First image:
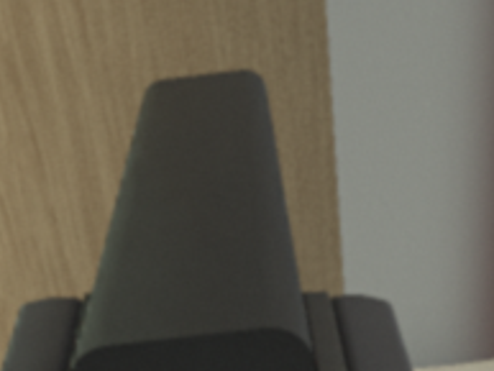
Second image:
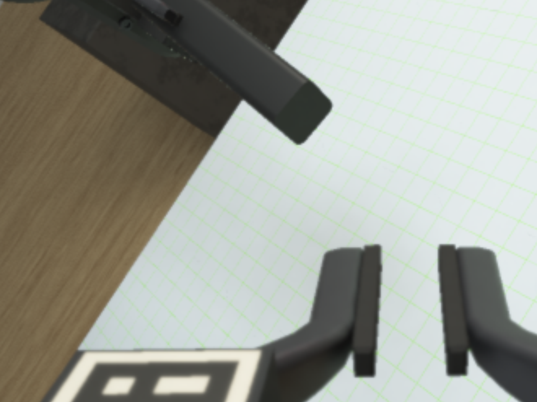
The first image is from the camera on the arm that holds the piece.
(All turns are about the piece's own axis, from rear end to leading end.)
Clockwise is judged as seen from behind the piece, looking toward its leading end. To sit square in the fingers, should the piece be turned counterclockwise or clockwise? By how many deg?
Clockwise, 7 degrees
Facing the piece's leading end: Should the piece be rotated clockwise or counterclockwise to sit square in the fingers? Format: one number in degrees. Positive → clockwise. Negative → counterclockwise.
-7
